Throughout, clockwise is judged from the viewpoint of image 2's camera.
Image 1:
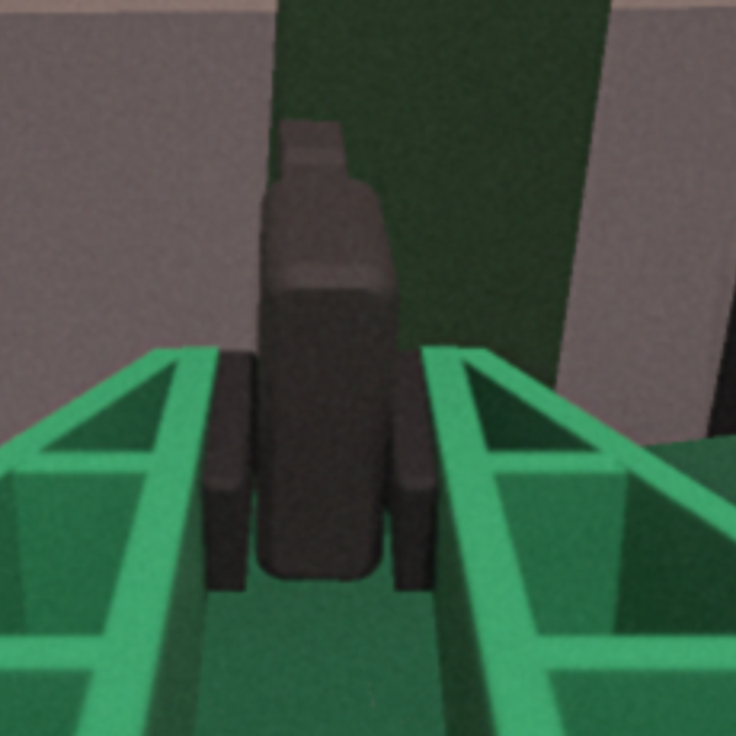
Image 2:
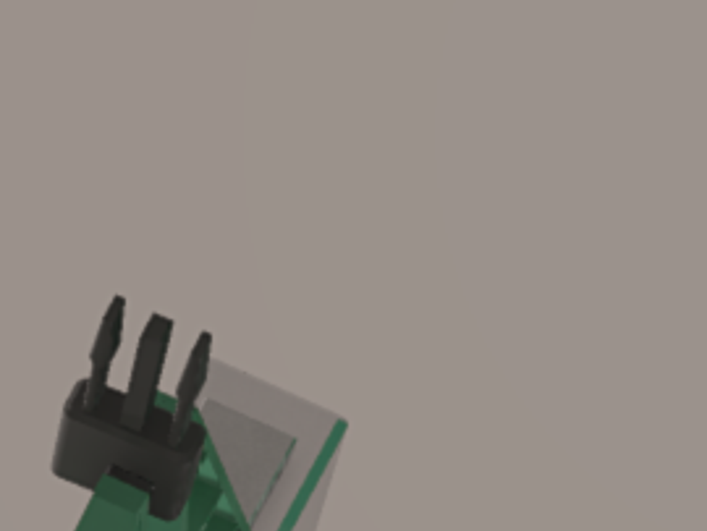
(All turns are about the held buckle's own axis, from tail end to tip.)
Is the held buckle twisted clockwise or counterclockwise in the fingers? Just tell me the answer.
Counterclockwise
